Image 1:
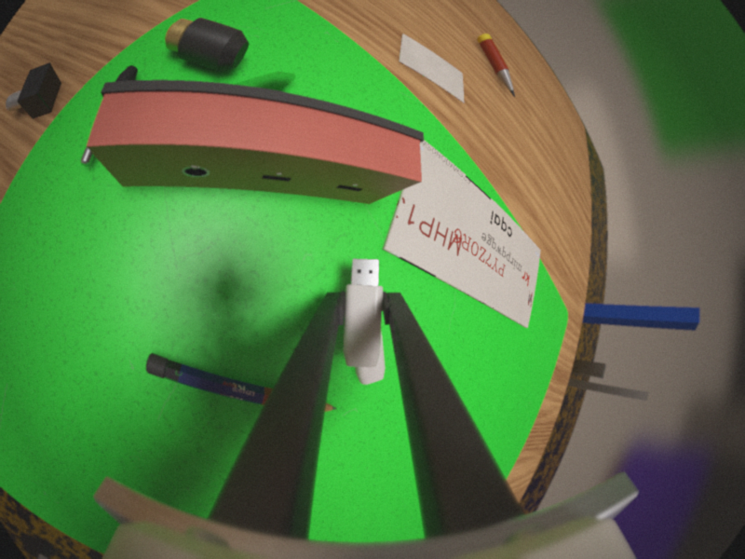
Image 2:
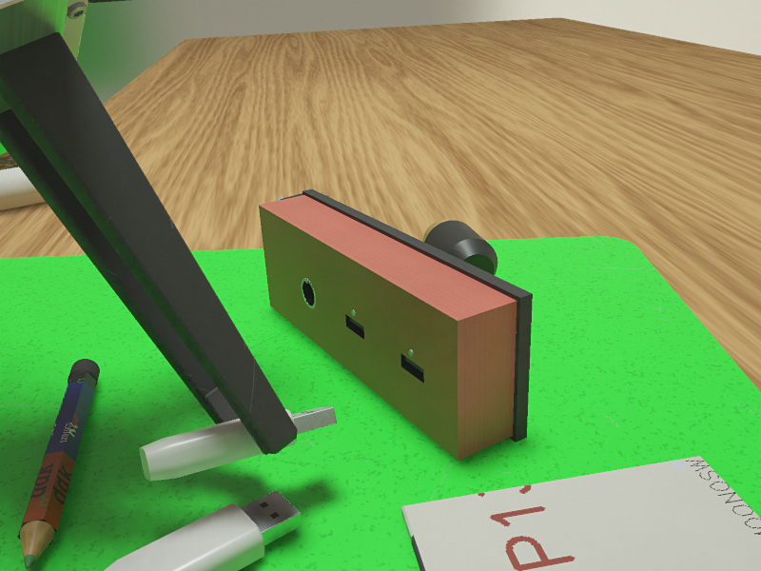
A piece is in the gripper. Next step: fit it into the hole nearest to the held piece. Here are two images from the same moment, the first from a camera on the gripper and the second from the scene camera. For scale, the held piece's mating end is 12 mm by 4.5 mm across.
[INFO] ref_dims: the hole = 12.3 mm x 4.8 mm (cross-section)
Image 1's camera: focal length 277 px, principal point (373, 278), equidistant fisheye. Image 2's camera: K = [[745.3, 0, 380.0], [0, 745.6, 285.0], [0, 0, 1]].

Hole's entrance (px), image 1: (349, 188)
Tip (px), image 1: (365, 259)
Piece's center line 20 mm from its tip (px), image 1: (363, 303)
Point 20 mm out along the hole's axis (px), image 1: (349, 230)
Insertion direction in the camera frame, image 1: [0.00, -1.00, 0.00]
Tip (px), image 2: (327, 415)
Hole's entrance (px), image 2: (412, 368)
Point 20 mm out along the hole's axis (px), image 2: (355, 388)
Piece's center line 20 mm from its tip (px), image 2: (257, 434)
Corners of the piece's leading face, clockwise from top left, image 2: (318, 407), (333, 406), (337, 423), (322, 423)
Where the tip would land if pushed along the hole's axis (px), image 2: (428, 377)
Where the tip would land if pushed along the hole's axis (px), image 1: (365, 190)

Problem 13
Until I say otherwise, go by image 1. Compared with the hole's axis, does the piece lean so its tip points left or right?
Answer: Right

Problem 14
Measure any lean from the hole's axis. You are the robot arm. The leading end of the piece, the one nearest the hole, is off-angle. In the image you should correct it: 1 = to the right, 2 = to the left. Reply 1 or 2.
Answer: 2

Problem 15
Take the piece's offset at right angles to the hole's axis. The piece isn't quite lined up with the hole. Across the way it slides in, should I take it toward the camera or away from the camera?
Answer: toward

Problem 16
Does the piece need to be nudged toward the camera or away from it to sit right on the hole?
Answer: Toward it

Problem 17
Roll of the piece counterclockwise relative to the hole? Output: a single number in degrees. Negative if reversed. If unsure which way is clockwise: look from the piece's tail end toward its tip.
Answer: 29

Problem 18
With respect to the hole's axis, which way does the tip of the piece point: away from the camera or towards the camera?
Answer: Away

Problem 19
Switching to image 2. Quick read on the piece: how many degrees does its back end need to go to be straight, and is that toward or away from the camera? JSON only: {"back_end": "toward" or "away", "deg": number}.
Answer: {"back_end": "toward", "deg": 2}

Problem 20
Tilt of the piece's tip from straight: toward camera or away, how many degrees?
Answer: Toward, 2°

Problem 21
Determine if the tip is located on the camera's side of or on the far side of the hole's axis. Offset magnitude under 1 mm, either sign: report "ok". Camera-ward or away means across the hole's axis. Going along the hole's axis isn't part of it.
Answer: Camera's side

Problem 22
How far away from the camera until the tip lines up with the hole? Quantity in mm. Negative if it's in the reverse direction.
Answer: 7.1
